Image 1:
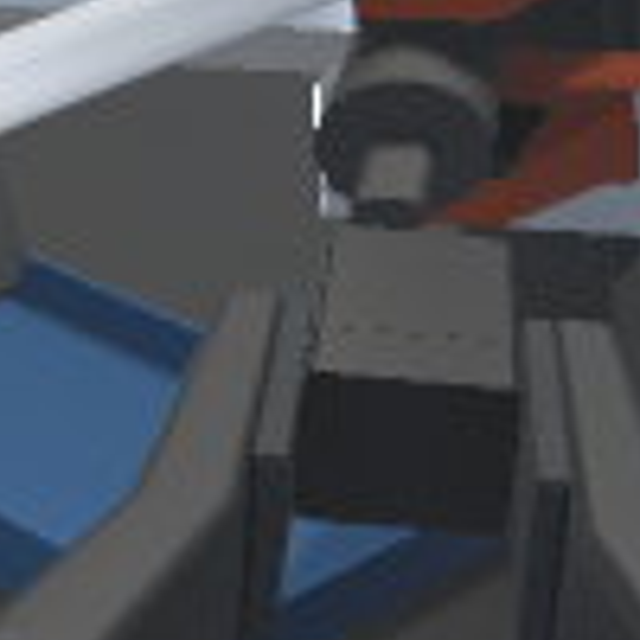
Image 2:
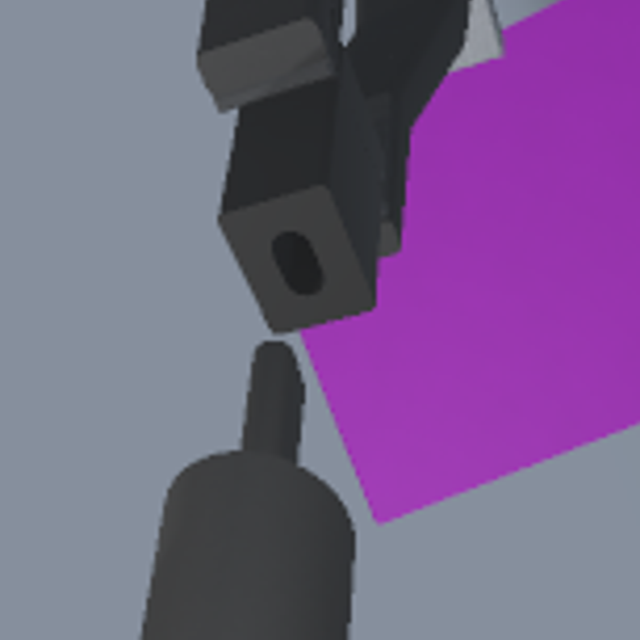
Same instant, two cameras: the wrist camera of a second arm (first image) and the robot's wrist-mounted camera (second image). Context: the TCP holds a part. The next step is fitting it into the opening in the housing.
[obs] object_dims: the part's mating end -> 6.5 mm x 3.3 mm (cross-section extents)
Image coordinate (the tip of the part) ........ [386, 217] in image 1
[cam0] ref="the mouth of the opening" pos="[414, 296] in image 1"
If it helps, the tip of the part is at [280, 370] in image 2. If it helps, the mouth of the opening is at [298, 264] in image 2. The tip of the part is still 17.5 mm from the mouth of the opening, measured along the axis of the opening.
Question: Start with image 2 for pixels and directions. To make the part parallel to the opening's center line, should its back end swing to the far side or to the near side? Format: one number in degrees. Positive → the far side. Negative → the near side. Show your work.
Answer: If it were straight, the part would be seen about 40° from end-on
It's seen about 44° from end-on
Its back end leans 44 - 40 = 4° to the far side, so its tip points to the near side
Final answer: -4
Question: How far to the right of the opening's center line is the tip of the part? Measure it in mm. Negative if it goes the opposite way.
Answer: -0.4
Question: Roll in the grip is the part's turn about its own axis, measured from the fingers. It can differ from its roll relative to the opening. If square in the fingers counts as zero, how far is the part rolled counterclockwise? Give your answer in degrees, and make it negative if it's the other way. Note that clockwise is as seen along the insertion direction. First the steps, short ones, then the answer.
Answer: Across its tip, its midline runs from [259, 372] to [300, 367]
Square in the fingers, that would run from [259, 372] to [300, 367]
So it's rolled about 0°
Final answer: 0
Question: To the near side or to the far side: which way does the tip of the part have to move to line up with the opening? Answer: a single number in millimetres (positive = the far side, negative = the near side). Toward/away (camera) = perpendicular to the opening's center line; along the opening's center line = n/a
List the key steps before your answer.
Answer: Image 2: tip at [280, 370], opening at [298, 264]
Image 1: tip at [386, 217], opening at [414, 296]
Let g be the gap along the axis, d the offset away from image 2's camera, and s the offset to the right in image 2
s ≈ -0.4 mm
In image 2 it looks 8.0 mm out along the axis: 0.59 g + 0.81 d = 8.0
In image 1 it looks -2.7 mm across the axis (right is positive): 0.91 d + 0.42 s = -2.7
Solving: g = 17.4 mm, d = -2.8 mm
Final answer: +2.8
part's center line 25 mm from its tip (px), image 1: [410, 117]
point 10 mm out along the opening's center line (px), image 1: [416, 244]
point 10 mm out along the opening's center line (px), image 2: [289, 337]
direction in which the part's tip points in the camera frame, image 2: [0.07, -0.81, 0.59]
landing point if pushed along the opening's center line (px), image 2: [297, 236]
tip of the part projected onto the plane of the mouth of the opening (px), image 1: [378, 304]
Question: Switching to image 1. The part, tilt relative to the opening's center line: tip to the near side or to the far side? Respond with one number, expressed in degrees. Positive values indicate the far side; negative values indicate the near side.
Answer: +1
